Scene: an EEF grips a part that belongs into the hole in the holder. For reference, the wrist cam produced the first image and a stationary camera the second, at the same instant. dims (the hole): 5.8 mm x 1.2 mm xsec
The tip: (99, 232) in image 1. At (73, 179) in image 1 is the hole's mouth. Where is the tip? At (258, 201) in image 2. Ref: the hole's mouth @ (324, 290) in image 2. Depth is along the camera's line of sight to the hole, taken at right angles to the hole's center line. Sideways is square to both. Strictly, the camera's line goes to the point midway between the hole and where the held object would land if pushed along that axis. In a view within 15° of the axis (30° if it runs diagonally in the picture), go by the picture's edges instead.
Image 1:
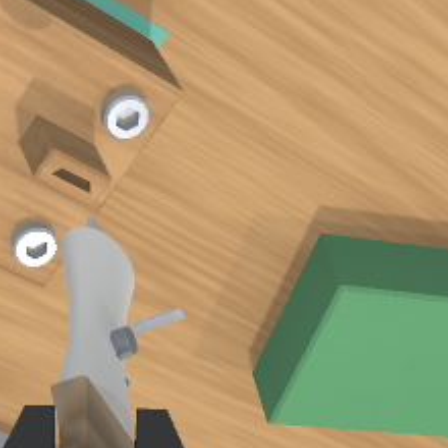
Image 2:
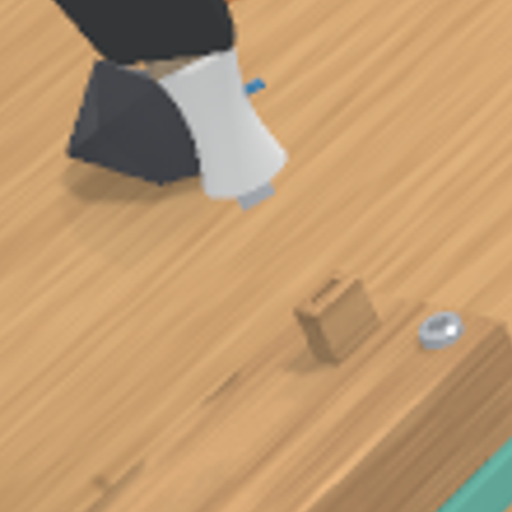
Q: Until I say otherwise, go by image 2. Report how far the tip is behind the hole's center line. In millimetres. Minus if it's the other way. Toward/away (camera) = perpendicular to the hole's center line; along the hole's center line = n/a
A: -0.1
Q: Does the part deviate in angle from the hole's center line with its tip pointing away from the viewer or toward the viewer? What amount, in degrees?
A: 17 degrees away
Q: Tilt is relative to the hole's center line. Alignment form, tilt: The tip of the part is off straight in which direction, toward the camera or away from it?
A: The tip is off straight by 17° away from the camera.
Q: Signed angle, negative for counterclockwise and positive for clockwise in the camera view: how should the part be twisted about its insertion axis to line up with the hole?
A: -27°
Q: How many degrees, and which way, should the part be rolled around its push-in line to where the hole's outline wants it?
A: 27° counterclockwise.
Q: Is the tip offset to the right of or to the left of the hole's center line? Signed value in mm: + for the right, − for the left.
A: -2.7
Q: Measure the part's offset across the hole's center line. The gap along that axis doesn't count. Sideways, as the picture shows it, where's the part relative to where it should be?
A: Too far left
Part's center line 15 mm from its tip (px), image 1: (96, 329)
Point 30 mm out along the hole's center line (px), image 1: (146, 331)
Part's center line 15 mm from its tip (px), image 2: (221, 119)
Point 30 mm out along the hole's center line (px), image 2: (230, 91)
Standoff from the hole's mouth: 15.1 mm
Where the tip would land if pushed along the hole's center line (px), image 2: (304, 299)
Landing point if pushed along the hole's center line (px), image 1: (65, 161)
